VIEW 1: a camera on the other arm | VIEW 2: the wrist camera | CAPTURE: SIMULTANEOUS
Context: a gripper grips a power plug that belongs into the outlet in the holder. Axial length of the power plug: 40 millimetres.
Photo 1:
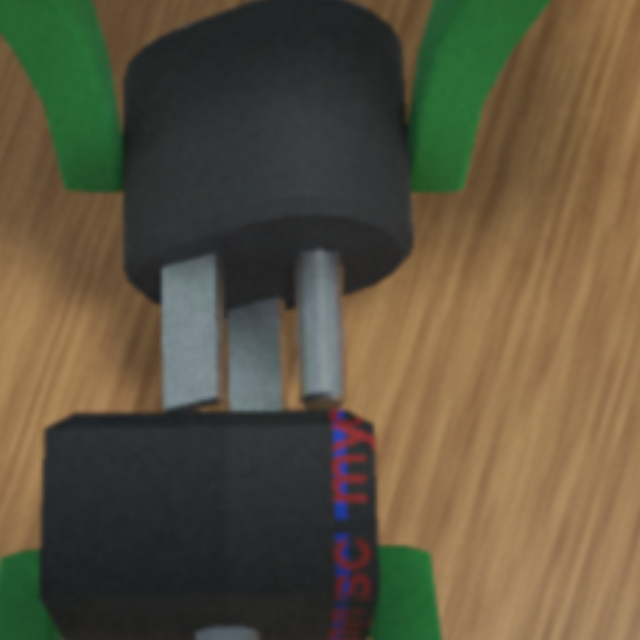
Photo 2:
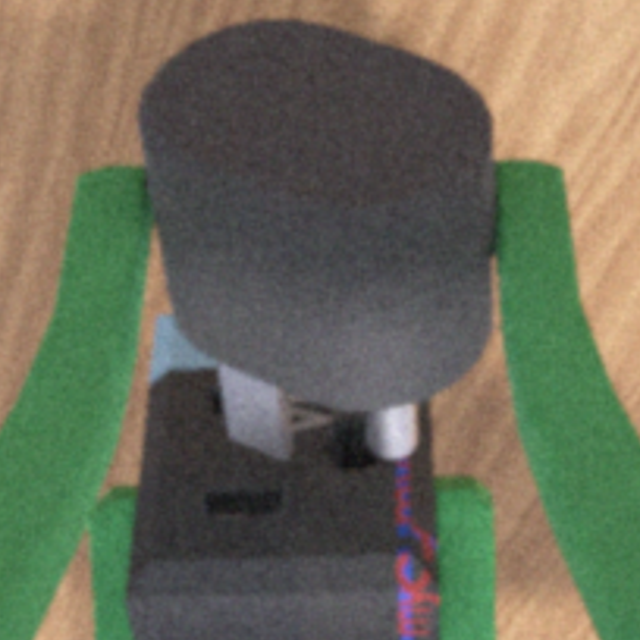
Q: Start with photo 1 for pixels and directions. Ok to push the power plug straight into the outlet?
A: Not yet. Turn the power plug 30 deg counterclockwise, as seen from its rear end. Shift the power plug 5 mm left. Then slide it straight in.
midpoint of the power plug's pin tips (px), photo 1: (271,416)
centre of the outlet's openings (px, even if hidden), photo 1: (226,458)
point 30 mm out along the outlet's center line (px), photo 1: (225,187)
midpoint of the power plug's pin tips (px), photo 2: (340,420)
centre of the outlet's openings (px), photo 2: (296,447)
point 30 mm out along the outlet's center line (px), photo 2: (277,230)
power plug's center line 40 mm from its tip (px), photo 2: (313,110)
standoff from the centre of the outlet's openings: 4 mm
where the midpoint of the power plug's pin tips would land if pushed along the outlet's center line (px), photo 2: (342,447)
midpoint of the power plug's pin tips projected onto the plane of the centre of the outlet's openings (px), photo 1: (272,456)

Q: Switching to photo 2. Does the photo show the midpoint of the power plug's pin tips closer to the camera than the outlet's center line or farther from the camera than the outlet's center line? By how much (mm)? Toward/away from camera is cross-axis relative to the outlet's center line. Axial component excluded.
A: closer, 1 mm

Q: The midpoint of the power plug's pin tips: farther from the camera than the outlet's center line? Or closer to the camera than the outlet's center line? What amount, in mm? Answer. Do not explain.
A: closer, 1 mm
